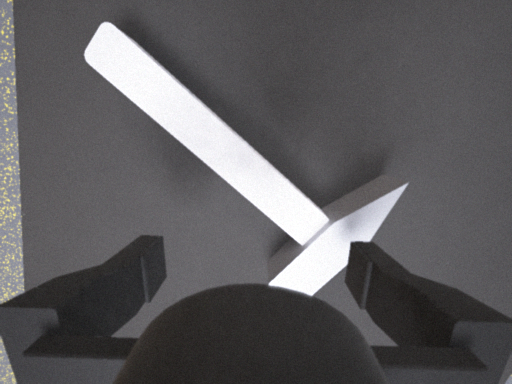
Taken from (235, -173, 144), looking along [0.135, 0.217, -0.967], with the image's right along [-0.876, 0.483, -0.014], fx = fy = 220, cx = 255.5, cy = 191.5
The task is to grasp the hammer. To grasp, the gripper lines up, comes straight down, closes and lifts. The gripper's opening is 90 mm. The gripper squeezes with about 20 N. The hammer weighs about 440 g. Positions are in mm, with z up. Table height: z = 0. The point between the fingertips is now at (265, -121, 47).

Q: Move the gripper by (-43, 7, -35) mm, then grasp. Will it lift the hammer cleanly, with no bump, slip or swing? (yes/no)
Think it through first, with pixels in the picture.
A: Open fingertips: (250, 207) and (393, 211)
Their height above the table: 13 mm
Way in: a finger hits the hammer at (247, 198).
Answer: no
